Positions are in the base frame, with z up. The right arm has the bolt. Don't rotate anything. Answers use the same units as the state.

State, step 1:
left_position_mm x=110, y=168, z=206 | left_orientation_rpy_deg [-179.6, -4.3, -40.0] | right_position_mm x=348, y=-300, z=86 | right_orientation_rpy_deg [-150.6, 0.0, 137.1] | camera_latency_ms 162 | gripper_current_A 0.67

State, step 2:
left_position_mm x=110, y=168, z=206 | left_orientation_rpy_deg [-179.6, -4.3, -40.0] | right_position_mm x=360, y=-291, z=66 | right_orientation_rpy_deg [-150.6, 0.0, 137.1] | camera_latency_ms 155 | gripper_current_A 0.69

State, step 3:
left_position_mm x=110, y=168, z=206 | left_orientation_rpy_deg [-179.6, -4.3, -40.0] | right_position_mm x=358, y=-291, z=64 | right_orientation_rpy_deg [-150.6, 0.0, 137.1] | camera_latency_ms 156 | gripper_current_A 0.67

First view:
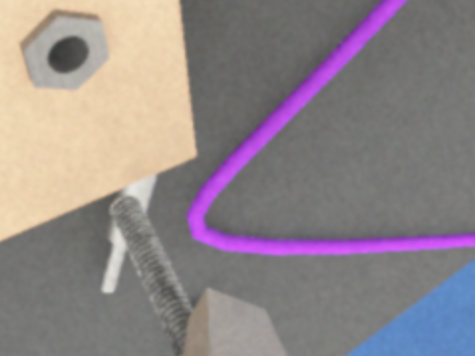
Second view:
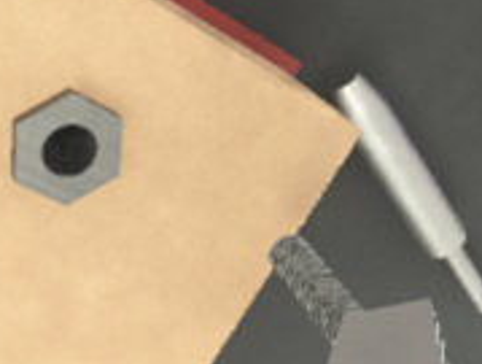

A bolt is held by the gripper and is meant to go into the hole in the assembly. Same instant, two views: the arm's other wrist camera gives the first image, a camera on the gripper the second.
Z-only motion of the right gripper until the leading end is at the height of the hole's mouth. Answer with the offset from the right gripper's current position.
x=0, y=0, z=-5
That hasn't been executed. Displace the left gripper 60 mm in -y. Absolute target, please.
x=110, y=108, z=206
